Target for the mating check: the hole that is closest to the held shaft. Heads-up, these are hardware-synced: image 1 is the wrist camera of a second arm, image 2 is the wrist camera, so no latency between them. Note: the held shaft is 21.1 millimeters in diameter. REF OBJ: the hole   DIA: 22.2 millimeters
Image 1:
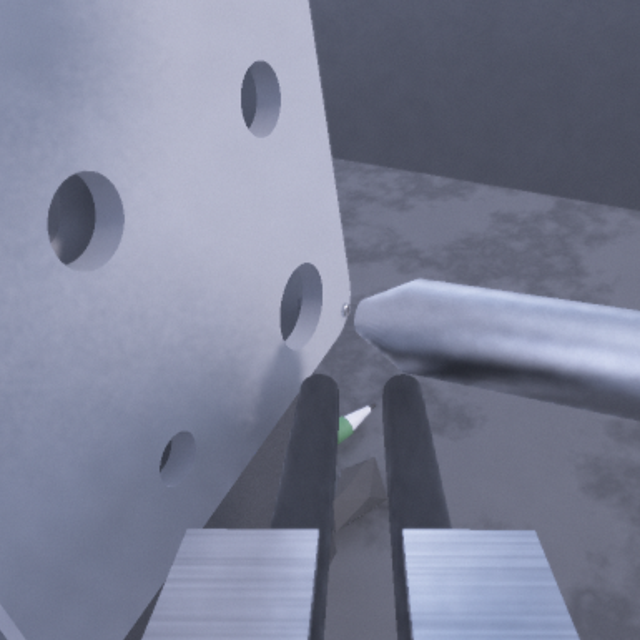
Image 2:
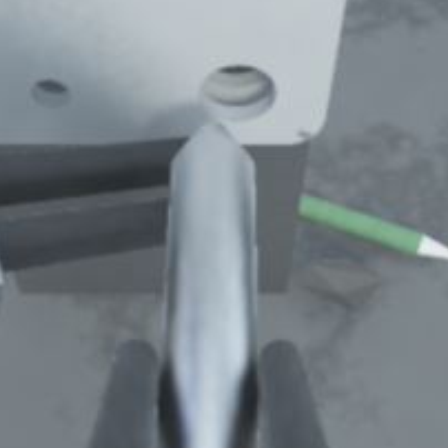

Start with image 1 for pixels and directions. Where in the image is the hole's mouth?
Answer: (302, 306)

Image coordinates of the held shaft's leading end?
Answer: (362, 316)

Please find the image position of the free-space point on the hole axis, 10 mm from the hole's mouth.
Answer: (338, 312)

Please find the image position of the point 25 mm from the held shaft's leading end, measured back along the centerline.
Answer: (467, 335)

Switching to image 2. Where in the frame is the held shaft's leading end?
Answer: (213, 133)

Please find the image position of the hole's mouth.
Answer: (237, 94)

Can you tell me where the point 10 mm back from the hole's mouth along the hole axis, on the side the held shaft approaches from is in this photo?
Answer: (238, 120)

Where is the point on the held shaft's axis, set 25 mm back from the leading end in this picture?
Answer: (211, 208)

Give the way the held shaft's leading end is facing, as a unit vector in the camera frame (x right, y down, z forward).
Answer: [0.02, -0.83, 0.56]

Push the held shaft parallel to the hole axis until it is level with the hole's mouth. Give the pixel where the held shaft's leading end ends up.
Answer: (213, 79)

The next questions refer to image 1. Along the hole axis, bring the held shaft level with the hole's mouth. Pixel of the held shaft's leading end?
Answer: (285, 303)

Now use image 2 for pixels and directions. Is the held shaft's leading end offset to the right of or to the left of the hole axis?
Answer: left

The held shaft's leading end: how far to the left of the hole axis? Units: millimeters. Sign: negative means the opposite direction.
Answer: +6.8

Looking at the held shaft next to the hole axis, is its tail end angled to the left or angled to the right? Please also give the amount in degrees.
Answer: left, 1.0°

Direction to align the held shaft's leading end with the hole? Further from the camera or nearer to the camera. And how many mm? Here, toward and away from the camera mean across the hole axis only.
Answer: further, 5.9 mm

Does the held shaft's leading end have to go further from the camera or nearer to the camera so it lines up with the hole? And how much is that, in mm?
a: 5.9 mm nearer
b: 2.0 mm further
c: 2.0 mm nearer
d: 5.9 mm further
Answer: d

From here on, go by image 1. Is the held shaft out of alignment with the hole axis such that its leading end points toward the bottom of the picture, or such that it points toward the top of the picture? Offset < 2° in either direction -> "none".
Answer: none

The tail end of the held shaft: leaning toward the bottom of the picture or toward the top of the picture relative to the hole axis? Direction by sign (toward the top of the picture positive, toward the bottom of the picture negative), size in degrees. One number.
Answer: -0.4
